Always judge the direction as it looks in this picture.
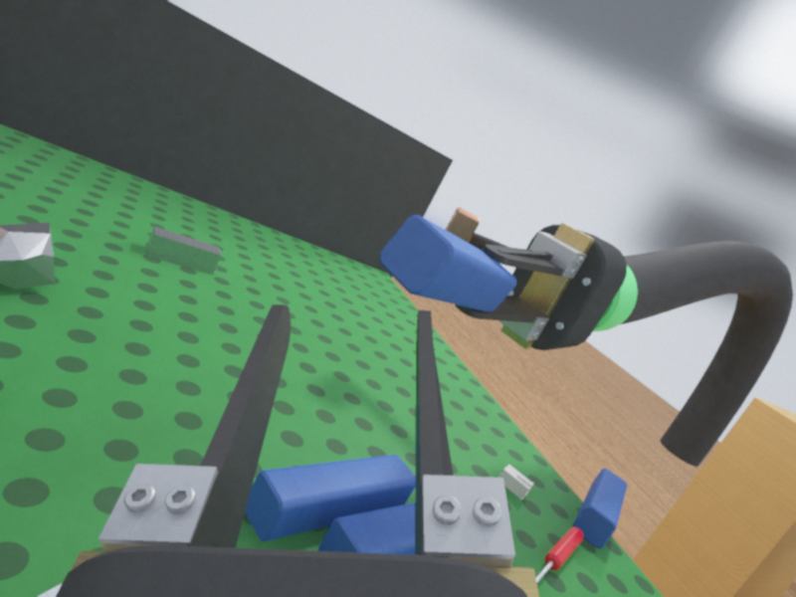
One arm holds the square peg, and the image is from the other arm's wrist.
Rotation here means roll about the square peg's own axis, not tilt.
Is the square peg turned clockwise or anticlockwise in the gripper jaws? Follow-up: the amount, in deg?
clockwise, 10.4°

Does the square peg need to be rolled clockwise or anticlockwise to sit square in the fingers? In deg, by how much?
anticlockwise, 10.4°
